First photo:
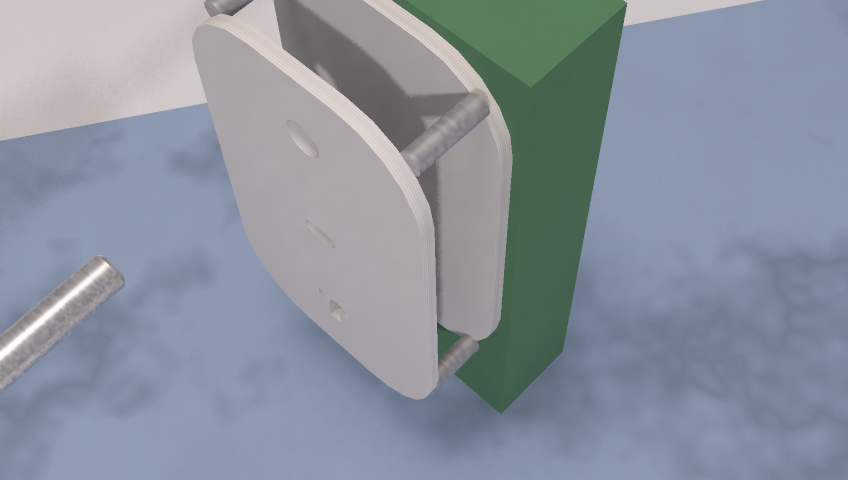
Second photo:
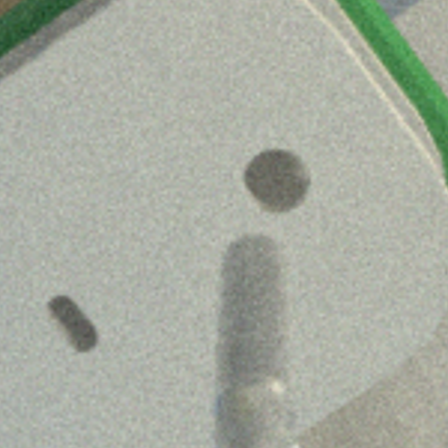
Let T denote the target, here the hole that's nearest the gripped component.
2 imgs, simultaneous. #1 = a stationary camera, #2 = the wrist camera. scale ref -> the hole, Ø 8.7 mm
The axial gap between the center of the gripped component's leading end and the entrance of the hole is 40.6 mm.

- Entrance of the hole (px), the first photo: (302, 139)
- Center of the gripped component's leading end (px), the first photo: (112, 268)
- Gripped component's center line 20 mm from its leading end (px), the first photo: (19, 348)
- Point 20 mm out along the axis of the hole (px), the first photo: (219, 206)
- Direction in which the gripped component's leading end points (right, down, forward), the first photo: [0.67, -0.65, 0.37]
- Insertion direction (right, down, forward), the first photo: [0.69, -0.62, 0.37]
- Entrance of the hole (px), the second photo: (276, 181)
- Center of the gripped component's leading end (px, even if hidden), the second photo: (255, 263)
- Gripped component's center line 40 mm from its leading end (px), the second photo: (254, 429)
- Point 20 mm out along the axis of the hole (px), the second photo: (276, 230)
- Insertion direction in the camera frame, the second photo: [0.01, -0.20, 0.98]
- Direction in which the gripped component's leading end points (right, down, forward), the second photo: [0.00, -0.23, 0.97]
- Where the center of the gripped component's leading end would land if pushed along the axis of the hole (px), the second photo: (259, 157)
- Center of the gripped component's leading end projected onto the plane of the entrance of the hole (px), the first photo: (288, 127)
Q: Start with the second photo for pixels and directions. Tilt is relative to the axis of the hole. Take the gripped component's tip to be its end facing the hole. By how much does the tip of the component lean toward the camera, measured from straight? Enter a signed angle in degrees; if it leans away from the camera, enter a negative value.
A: 2°
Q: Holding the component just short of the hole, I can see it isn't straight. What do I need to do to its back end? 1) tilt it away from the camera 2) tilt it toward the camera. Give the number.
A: 2
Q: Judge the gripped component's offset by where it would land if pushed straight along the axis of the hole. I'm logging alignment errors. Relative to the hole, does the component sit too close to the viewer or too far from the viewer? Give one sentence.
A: It sits too close to the viewer.
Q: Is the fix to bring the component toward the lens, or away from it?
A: Away from the lens, 3.1 mm.
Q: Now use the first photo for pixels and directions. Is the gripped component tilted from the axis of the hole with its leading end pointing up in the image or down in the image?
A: Up
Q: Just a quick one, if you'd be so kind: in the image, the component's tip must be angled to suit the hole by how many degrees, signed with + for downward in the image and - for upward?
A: +2°
